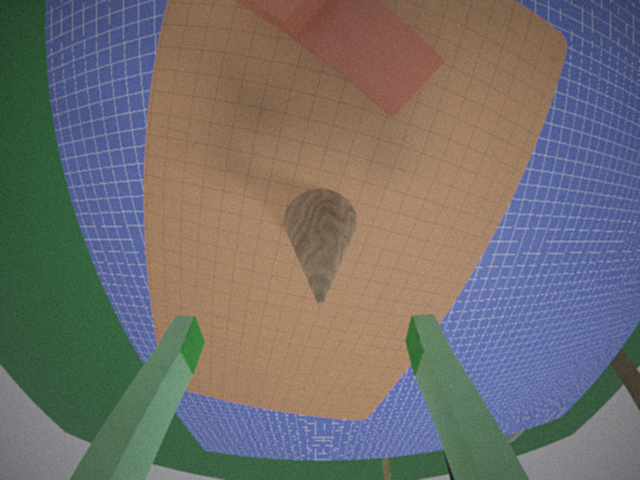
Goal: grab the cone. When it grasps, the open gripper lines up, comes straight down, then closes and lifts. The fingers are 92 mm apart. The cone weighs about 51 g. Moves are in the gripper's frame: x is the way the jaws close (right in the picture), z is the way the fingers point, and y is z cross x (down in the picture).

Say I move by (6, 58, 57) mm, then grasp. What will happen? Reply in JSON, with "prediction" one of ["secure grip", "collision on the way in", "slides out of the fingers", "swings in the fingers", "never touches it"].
{"prediction": "never touches it"}

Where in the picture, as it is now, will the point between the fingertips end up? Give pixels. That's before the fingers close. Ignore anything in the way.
(319, 328)

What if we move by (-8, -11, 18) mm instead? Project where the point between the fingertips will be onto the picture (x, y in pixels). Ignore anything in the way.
(285, 287)

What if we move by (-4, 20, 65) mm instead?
(301, 277)
